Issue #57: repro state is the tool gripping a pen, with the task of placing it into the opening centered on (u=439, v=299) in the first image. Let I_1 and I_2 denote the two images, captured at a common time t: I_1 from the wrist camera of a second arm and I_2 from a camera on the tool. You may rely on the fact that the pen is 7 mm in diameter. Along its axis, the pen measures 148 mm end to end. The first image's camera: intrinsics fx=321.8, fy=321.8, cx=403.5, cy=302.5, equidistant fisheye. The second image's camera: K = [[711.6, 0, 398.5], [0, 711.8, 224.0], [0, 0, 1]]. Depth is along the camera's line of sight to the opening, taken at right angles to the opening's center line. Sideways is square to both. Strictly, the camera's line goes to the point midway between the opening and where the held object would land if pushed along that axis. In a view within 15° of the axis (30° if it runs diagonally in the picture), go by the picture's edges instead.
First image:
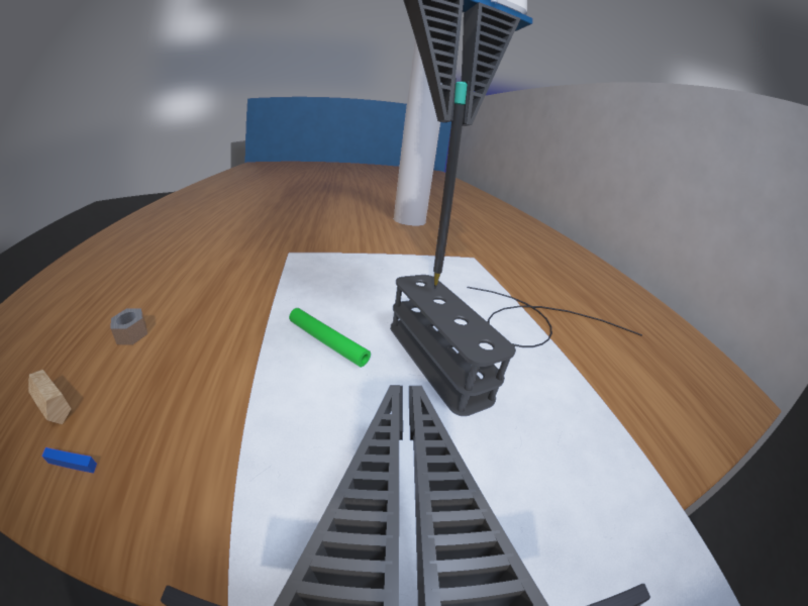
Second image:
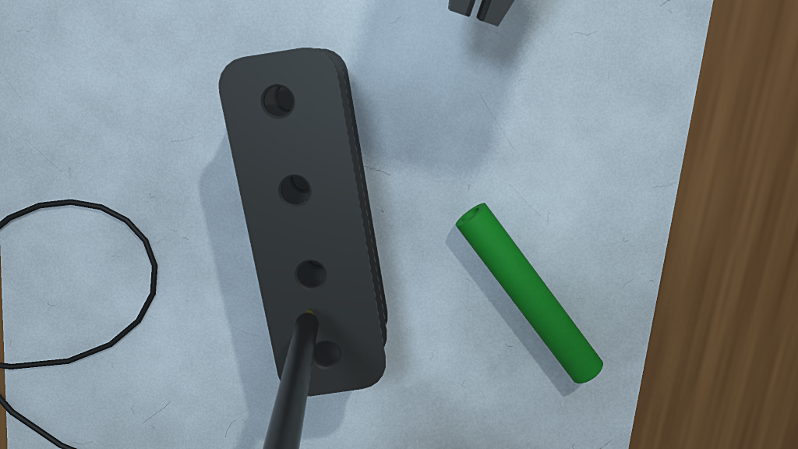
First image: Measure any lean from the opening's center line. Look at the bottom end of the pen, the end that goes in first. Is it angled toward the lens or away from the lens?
away
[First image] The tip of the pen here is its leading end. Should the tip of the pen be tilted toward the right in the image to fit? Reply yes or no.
no
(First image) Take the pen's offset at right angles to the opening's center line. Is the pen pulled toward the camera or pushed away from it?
pushed
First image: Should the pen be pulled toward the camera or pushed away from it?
pulled
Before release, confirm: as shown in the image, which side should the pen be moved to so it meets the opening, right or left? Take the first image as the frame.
Right
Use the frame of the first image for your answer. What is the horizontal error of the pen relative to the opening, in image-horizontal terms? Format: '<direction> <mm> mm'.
left 4.8 mm
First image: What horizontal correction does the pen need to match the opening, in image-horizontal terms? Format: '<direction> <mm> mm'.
right 4.8 mm
